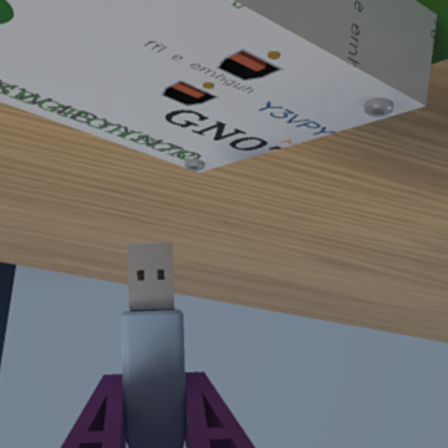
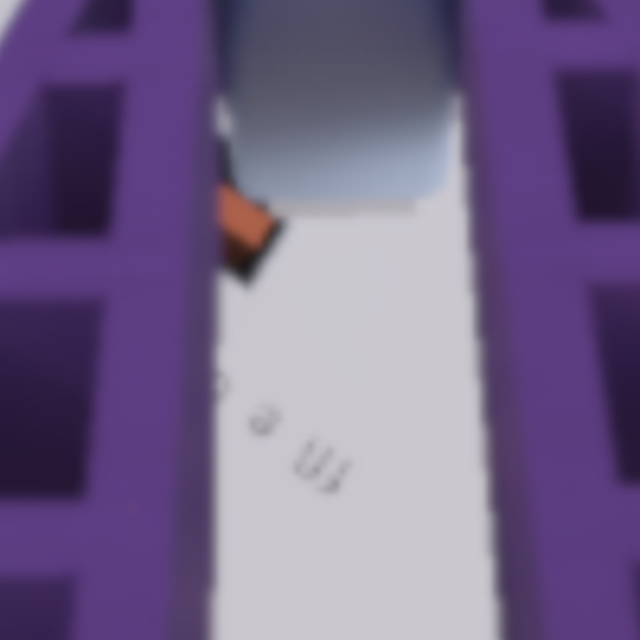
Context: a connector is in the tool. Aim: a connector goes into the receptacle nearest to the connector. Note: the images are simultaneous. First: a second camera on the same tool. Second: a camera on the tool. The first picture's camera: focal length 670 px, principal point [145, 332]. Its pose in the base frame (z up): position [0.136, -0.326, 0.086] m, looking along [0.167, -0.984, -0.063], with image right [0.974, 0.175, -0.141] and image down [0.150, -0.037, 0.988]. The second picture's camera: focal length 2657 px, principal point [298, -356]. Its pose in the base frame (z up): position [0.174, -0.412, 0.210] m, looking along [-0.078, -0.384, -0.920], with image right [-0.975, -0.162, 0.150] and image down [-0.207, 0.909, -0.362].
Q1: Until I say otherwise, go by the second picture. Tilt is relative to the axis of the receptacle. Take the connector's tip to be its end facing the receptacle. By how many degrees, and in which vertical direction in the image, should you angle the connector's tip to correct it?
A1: 6° up
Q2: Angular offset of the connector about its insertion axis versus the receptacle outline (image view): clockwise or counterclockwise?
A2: counterclockwise
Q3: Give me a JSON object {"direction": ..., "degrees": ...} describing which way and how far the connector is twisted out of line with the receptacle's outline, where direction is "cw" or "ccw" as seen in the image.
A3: {"direction": "ccw", "degrees": 33}
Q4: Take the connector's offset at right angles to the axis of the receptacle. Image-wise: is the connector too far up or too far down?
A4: Too far down
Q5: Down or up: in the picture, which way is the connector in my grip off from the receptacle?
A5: down
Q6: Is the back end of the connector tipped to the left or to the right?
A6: left
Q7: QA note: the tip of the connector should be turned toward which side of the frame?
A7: Left
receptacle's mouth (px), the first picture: [186, 94]
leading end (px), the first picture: [149, 244]
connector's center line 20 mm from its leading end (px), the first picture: [153, 354]
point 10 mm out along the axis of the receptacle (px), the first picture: [179, 146]
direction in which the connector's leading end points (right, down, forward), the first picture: [-0.03, -1.00, -0.05]
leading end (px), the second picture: [341, 153]
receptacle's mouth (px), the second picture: [226, 204]
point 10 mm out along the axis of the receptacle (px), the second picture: [246, 177]
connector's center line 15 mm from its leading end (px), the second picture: [338, 66]
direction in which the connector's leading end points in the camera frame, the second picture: [0.02, 0.47, 0.88]
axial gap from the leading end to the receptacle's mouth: 29 mm
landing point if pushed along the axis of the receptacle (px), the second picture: [268, 235]
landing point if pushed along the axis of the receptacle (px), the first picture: [172, 87]
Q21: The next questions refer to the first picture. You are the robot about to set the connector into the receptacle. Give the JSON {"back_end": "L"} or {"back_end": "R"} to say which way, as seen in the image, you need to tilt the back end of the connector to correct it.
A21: {"back_end": "L"}
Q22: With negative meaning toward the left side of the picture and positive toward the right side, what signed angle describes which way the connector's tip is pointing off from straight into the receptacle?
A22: -10°
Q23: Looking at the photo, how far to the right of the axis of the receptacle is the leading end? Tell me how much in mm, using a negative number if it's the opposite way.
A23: -3
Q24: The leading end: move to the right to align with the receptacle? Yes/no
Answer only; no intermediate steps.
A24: yes
